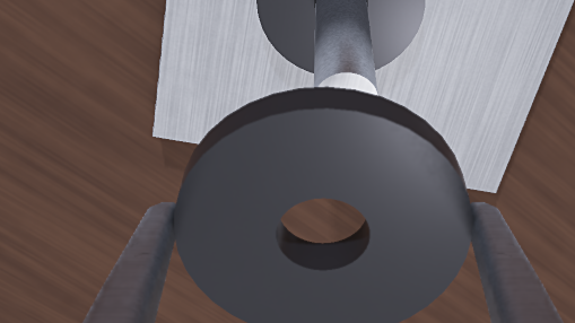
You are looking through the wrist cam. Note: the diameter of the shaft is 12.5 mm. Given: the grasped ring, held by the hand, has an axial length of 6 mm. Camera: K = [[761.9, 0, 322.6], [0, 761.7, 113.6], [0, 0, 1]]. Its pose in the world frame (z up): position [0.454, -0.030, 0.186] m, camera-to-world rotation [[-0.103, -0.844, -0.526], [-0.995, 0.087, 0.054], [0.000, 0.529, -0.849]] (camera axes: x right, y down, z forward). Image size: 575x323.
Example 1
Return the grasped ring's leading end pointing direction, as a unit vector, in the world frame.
[0.00, 0.00, -1.00]
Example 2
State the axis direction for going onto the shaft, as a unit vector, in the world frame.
[0.00, 0.00, -1.00]
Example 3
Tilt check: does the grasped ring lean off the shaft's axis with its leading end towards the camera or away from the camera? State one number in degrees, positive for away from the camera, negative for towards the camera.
0
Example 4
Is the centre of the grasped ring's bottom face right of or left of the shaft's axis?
Left
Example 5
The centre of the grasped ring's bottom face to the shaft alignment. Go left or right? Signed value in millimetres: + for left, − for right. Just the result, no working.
-4.2
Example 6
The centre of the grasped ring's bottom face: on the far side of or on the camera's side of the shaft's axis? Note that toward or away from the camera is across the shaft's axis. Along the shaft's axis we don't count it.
Camera's side
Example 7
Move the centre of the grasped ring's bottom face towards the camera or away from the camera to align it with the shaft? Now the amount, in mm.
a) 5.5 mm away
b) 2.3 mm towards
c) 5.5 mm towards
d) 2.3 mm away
a
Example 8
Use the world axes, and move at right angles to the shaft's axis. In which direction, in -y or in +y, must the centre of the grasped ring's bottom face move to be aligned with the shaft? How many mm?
-y, 3.8 mm
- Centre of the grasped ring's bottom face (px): [323, 209]
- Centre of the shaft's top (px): [345, 101]
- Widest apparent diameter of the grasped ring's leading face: 285 px
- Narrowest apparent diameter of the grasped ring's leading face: 223 px
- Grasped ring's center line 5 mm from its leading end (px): [323, 231]
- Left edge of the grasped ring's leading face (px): [181, 212]
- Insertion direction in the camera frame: [0.00, -0.53, 0.85]
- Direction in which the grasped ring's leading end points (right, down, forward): [0.00, -0.53, 0.85]
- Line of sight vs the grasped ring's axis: 39 degrees
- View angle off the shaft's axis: 31 degrees
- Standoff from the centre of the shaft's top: 39.3 mm
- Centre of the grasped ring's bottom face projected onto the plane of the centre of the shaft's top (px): [323, 76]
